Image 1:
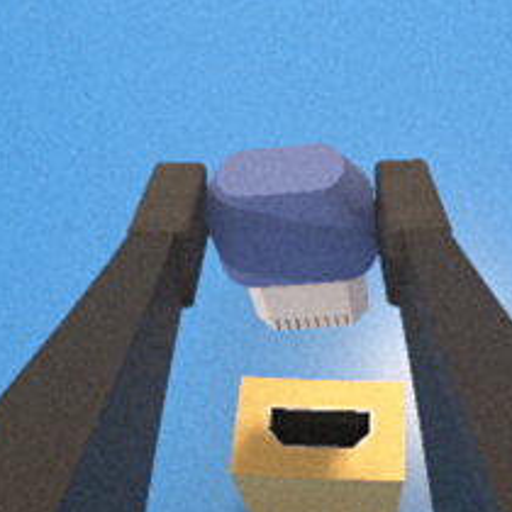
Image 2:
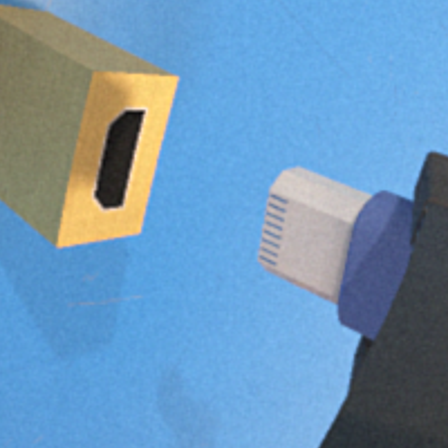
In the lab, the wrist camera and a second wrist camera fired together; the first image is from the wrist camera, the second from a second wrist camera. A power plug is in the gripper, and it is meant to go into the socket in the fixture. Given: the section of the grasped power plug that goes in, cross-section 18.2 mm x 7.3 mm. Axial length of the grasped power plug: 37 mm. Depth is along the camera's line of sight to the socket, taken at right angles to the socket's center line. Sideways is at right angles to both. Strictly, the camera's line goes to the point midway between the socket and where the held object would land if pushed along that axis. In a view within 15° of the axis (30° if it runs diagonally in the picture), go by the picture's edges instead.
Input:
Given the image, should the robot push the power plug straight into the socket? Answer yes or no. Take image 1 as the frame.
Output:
No. Swing the power plug's back end 4° to the right, pivoting on its tip. Turn it 5° clockwise, as seen from its back end. Move the power plug 1.1 mm to the left and 10.5 mm toward the viewer. Then slide it straight in.
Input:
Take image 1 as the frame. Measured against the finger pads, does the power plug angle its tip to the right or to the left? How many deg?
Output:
Right, 7°
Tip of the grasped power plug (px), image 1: (313, 309)
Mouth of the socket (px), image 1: (319, 428)
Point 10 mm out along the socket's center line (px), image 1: (317, 408)
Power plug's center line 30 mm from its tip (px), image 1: (287, 203)
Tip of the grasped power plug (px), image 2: (275, 220)
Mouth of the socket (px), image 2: (117, 160)
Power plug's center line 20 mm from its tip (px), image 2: (378, 265)
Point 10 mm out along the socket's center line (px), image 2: (155, 183)
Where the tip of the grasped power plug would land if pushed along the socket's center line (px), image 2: (159, 155)
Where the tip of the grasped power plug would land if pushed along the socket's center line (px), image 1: (320, 379)
